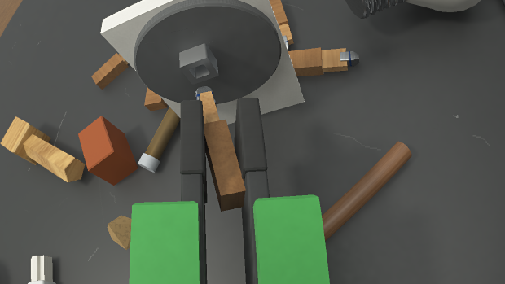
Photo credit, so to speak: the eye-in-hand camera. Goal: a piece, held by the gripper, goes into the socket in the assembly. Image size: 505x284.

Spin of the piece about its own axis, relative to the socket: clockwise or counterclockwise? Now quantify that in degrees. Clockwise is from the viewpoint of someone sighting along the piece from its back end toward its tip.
clockwise, 22 degrees
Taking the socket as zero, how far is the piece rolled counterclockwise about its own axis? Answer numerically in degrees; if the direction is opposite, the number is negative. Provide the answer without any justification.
-22
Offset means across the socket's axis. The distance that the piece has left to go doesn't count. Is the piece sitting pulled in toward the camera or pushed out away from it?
Pushed out away from the camera, 1.1 mm.
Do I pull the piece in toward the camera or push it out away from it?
Pull it in toward the camera, 1.1 mm.
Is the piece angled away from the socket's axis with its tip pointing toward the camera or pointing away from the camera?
away
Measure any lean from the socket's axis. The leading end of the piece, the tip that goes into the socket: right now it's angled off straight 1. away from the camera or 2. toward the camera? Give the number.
1
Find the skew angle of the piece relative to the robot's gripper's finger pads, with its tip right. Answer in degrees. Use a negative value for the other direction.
-10
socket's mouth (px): (199, 71)
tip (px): (202, 89)
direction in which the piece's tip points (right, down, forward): [-0.19, -0.81, 0.55]
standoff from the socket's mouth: 7.4 mm
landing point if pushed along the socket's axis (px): (201, 73)
